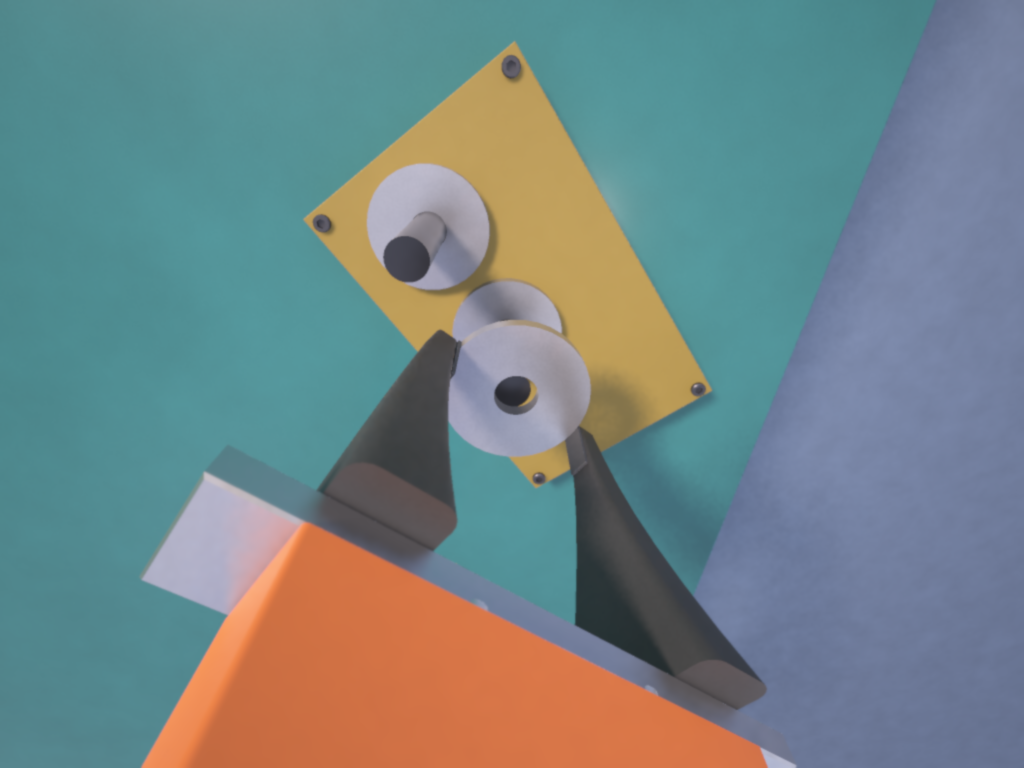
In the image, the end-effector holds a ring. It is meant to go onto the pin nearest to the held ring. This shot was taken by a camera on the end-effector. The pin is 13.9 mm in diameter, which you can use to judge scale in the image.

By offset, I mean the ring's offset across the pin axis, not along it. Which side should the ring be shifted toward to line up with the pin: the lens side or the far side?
the far side

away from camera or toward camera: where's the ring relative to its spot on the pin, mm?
toward camera, 3.0 mm

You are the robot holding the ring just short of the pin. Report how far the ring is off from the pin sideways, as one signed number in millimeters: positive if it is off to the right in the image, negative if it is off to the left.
+1.7 mm

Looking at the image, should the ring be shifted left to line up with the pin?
Yes
